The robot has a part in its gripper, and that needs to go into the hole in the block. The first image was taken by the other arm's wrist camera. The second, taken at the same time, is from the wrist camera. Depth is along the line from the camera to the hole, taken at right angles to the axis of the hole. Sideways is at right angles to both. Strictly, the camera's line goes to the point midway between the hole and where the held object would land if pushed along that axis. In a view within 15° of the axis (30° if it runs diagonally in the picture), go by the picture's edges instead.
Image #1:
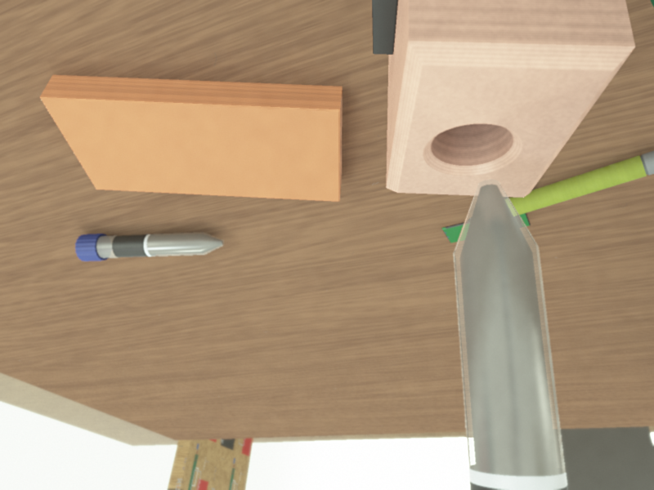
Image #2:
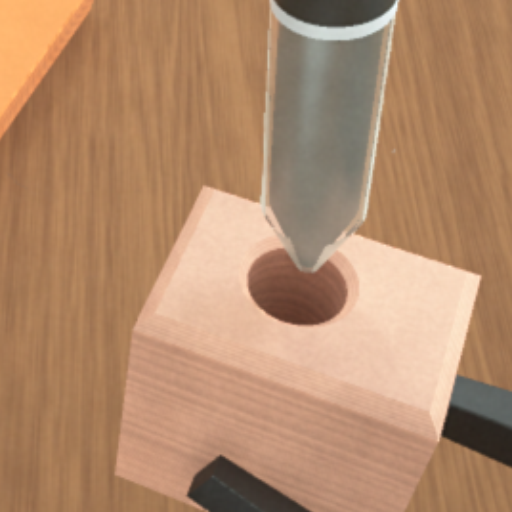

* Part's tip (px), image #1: (488,183)
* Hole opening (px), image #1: (471,152)
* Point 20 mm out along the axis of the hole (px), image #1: (477,254)
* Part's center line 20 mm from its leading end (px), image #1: (499,295)
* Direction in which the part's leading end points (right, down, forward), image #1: [0.00, -0.96, 0.27]
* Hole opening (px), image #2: (298,279)
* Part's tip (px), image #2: (308,263)
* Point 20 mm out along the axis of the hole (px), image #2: (325,184)
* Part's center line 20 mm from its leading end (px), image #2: (317,164)
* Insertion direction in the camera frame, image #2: [-0.02, 0.68, 0.73]
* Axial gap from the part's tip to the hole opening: 7 mm
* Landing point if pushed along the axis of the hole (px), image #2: (299,293)
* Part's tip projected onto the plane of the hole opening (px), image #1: (486,150)
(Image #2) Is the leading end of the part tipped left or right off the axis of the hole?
Right
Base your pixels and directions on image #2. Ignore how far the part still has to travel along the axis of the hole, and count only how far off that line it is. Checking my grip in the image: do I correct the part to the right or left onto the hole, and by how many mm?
Left, 1 mm
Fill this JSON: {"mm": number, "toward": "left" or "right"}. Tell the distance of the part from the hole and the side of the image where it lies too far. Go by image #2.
{"mm": 1, "toward": "right"}
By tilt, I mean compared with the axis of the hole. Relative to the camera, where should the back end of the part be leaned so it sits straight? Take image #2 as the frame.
Away from the camera
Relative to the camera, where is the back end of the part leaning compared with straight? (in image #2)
Toward the camera
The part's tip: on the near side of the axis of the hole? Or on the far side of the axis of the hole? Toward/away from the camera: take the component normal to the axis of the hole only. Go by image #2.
Near side
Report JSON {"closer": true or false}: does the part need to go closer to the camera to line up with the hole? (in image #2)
{"closer": false}
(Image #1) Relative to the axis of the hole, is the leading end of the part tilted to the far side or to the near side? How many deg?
7 degrees to the near side
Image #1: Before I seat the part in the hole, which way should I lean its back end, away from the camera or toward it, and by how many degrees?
Toward the camera, by 7 degrees.
